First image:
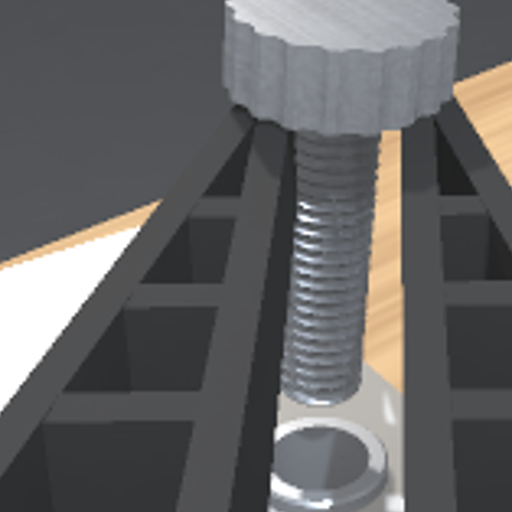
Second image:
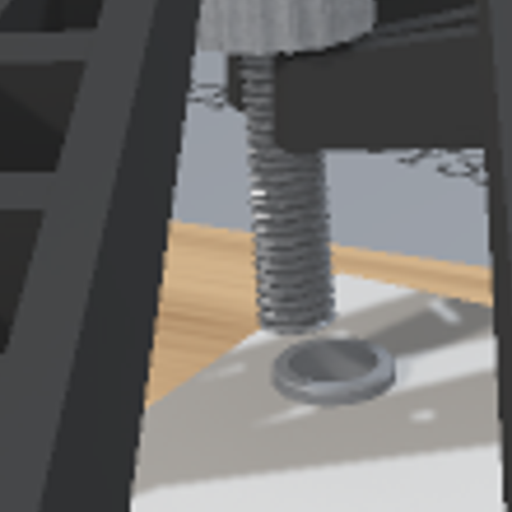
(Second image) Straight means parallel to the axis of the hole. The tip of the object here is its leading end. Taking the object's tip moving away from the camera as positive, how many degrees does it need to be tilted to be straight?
3°

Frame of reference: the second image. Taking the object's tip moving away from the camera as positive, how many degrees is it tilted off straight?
-3°

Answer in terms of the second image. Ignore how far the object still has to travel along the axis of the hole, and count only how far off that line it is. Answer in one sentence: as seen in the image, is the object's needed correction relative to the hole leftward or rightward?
Its needed correction is rightward.

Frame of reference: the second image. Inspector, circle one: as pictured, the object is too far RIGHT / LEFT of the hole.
Left

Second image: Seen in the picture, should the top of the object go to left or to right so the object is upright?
right

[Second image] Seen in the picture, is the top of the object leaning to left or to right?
left

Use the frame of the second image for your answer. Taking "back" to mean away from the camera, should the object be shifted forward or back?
back
